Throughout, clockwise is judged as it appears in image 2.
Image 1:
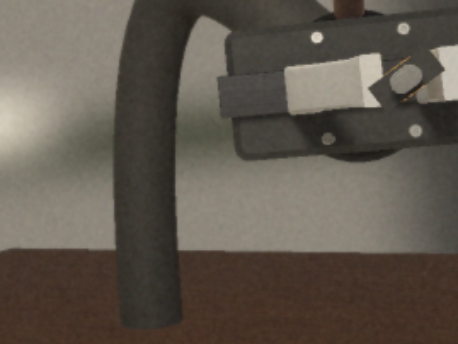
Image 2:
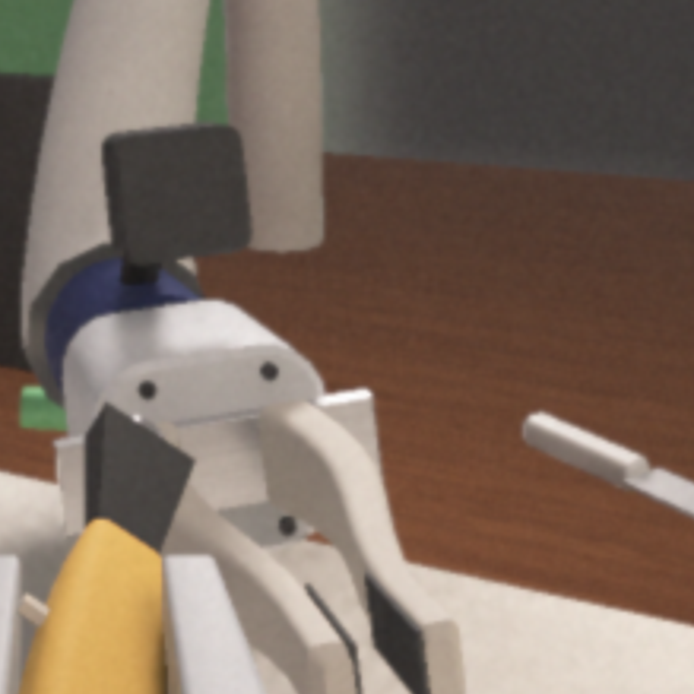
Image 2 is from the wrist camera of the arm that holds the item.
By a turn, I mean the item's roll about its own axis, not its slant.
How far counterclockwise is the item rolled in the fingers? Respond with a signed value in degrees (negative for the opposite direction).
-31
